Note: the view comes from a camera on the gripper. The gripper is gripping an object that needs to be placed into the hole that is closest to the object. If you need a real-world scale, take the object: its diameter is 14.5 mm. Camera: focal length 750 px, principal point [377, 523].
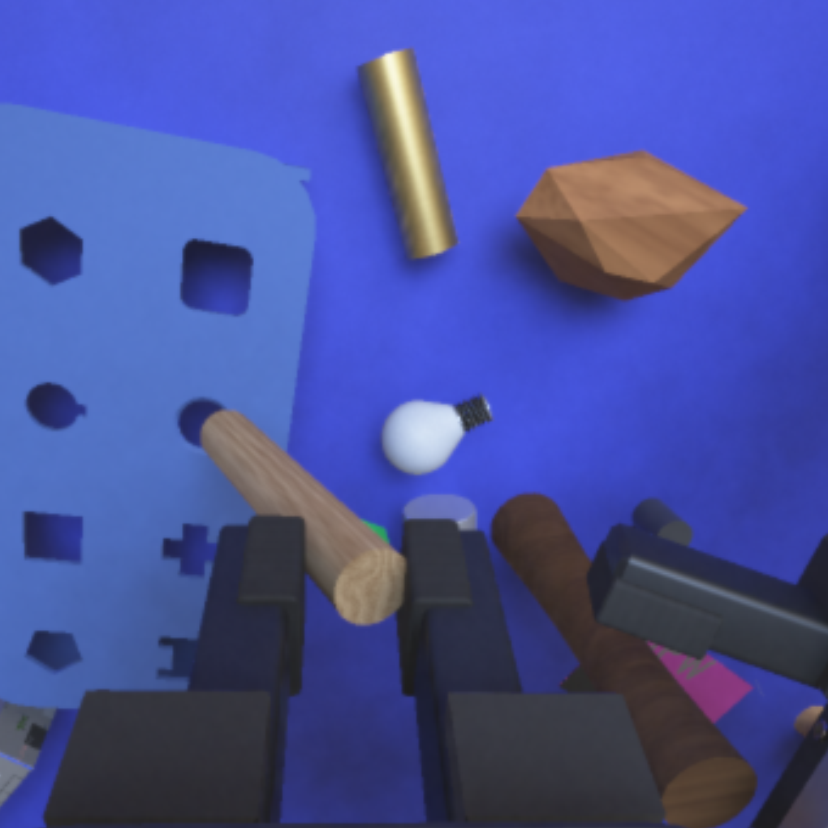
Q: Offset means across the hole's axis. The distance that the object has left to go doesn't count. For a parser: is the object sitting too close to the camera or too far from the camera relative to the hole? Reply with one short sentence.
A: It is too close to the camera.
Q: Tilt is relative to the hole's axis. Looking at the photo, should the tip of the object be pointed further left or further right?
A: It should be pointed further right.
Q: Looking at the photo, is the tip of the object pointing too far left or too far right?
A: It's pointing too far left.
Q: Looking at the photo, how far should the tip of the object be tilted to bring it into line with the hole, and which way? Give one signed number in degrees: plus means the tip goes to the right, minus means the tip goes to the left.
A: 18°
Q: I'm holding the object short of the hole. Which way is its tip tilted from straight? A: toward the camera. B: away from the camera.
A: B
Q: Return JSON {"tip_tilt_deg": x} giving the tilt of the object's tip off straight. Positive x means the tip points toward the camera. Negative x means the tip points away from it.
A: {"tip_tilt_deg": -7}
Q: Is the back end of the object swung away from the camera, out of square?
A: No
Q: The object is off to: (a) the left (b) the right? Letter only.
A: b
